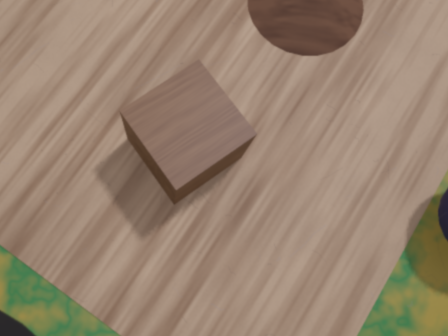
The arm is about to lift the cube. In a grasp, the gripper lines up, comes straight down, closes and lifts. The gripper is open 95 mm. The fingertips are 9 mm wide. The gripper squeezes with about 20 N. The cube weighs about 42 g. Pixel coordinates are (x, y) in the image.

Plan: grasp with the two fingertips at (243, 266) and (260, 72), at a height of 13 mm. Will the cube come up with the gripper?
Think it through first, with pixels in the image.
Way in: clear.
The fingers overlap it by 29 mm from their tips.
They only catch its edge, so the first finger pushes it aside.
Answer: No
